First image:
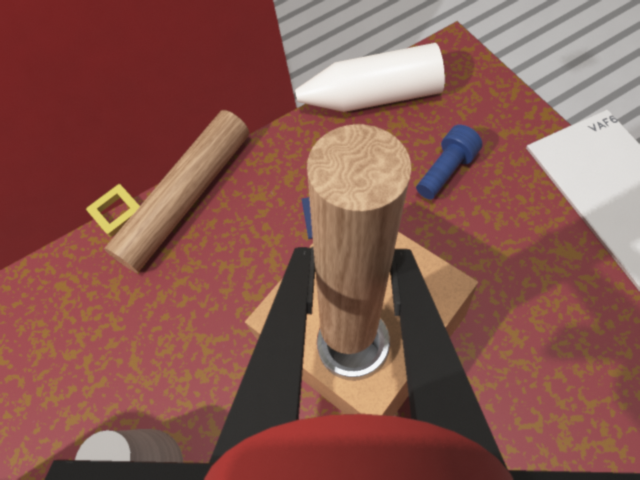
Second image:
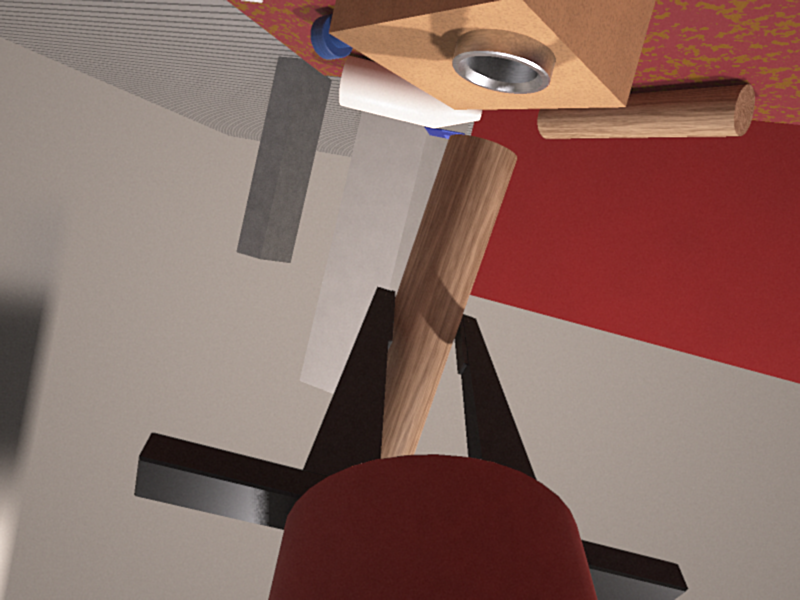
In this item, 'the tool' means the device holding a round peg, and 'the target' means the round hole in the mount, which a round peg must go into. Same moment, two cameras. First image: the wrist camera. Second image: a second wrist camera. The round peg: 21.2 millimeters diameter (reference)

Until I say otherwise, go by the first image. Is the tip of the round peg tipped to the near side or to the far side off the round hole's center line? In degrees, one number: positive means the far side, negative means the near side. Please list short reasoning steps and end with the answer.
Tip at (348,325)
50 mm back along its center line: (352,270)
If it were straight, that would be at (337,270)
The difference has a component of 2.3 px to the near side
At about 3.17 px/mm, that's 2.3 / 3.17 = 0.7 mm
Its rear end leans asin(0.7 / 50) = 1° that way, so its tip points to the far side
Answer: 1
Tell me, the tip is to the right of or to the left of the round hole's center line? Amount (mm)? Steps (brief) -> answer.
Tip at (348,325), round hole at (352,340)
Gap along the axis ≈ 22.0 mm
Pushed straight in, it lands at (352,343)
Its miss has a component of 1.0 px left
Scale that way ≈ 2.49 px/mm
Offset = 1.0 / 2.49 = 0.4 mm
Answer: 0.4 mm left
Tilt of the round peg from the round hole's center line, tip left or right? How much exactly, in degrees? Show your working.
Tip at (348,325)
50 mm back along its center line: (352,270)
If it were straight, that would be at (337,270)
The difference has a component of 14.2 px right
At about 3.48 px/mm, that's 14.2 / 3.48 = 4.1 mm
Its rear end leans asin(4.1 / 50) = 5° that way, so its tip points left
Answer: 5° left
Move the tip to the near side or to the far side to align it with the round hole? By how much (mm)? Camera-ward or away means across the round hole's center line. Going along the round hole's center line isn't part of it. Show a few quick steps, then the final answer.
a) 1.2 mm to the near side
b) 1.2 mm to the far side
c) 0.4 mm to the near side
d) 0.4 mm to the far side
The first image: tip at (348,325), round hole at (352,340)
The second image: tip at (482,148), round hole at (499,75)
Let g be the gap along the axis, d the offset away from the first image's camera, and s the offset to the right in the first image
s ≈ -0.4 mm
In the first image it looks 5.5 mm out along the axis: 0.3 g + 0.96 d = 5.5
In the second image it looks 20.4 mm out along the axis: 0.94 g + 0.34 d - 0.02 s = 20.4
Solving: g = 22.1 mm, d = -1.2 mm
Answer: b
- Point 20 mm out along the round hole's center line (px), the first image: (349,324)
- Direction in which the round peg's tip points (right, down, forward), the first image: [0.02, 0.45, 0.89]
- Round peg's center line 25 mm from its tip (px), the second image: (455,228)
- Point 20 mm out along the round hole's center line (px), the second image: (482,142)
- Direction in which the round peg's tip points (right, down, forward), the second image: [0.32, -0.94, -0.08]
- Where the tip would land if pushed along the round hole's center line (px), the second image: (501,74)
